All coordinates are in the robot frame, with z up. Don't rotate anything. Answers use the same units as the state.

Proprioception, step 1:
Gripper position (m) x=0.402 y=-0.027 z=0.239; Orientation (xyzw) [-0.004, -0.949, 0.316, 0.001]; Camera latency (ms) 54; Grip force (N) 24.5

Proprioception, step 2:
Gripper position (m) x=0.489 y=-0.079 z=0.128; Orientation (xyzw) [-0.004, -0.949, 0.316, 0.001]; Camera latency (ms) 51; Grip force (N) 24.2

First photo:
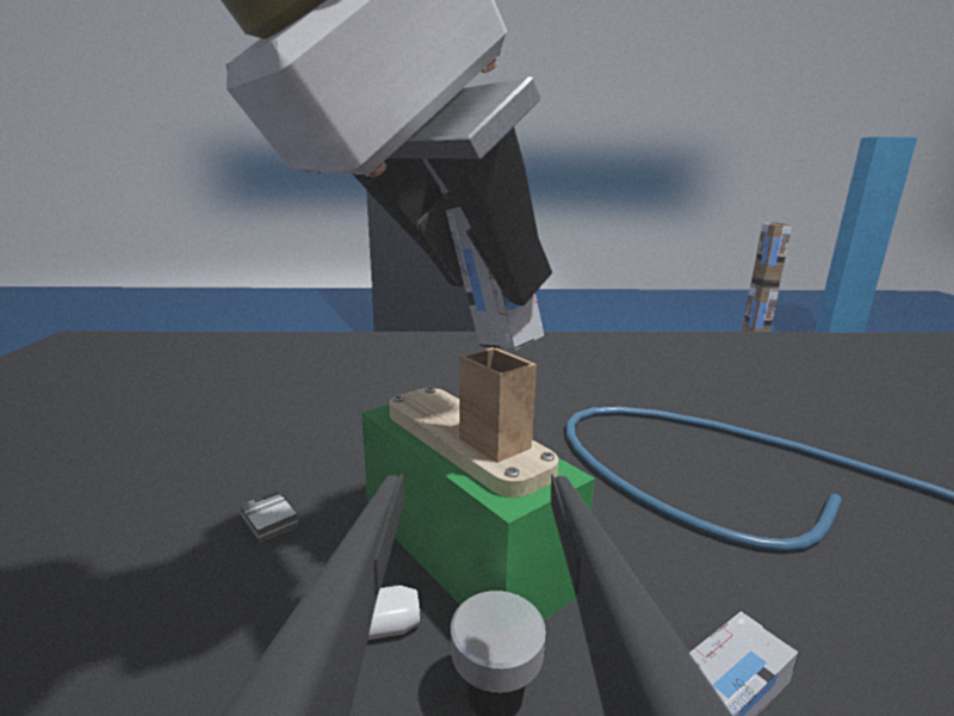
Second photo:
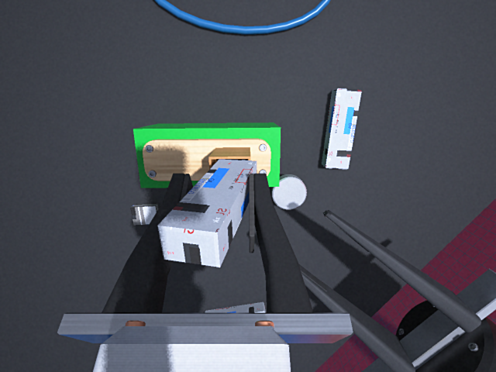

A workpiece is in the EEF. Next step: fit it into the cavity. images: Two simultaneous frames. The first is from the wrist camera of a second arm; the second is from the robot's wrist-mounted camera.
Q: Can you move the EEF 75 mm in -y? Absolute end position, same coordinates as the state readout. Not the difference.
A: x=0.489 y=-0.154 z=0.128
